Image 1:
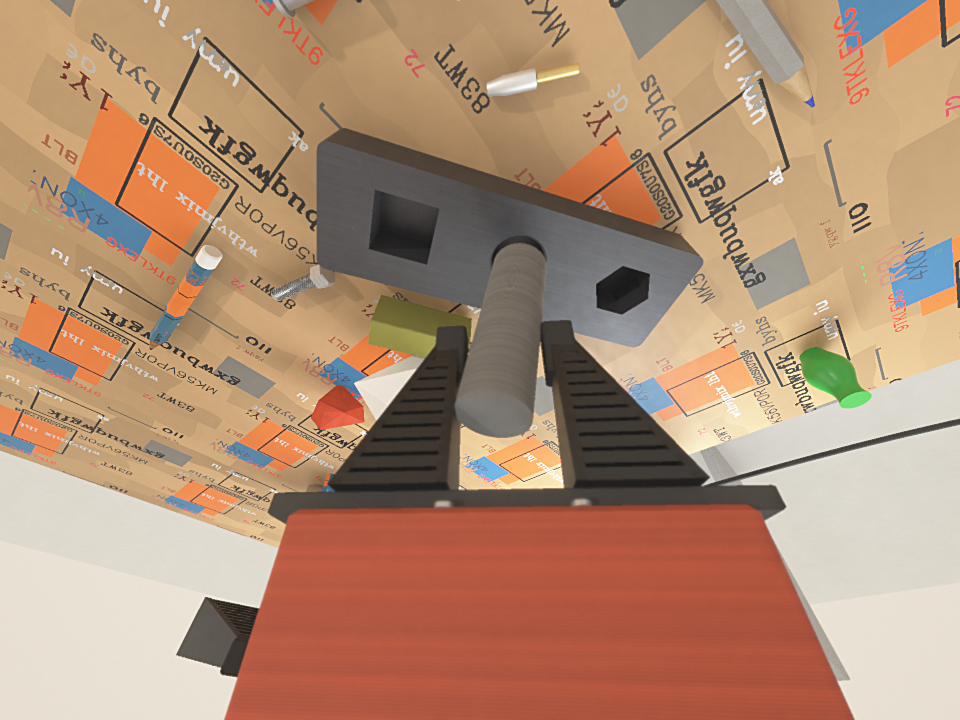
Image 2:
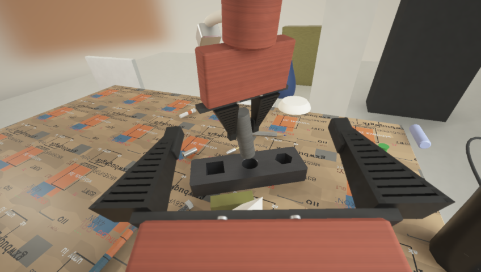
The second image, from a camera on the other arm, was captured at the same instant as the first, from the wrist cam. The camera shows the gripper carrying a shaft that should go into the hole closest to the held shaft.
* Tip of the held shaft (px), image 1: (519, 267)
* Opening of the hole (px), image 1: (517, 262)
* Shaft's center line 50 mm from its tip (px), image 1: (506, 341)
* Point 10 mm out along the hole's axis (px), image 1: (519, 271)
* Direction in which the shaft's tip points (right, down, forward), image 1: [0.18, -0.71, 0.68]
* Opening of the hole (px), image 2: (249, 163)
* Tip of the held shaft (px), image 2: (247, 153)
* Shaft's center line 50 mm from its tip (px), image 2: (243, 130)
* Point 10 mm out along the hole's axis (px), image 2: (249, 158)
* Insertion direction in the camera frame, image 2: [0.05, 0.82, 0.57]
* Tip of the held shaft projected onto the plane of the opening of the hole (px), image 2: (247, 161)
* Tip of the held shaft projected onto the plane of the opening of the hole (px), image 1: (517, 251)

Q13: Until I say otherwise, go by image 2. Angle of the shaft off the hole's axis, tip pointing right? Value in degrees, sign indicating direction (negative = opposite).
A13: +6

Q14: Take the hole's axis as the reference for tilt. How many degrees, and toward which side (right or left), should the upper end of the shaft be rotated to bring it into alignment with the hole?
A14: 6° to the right

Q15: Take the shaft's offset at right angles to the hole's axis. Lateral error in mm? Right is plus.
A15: -3.2 mm

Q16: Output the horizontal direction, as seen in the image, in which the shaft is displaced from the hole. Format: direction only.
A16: left

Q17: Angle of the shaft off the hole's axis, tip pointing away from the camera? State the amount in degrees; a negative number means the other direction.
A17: +8

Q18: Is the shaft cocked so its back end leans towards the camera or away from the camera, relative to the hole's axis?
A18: Towards

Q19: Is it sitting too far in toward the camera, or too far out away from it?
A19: Too far out away from it

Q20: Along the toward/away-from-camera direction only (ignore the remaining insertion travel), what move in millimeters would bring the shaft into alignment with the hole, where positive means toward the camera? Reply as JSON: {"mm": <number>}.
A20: {"mm": 5.1}
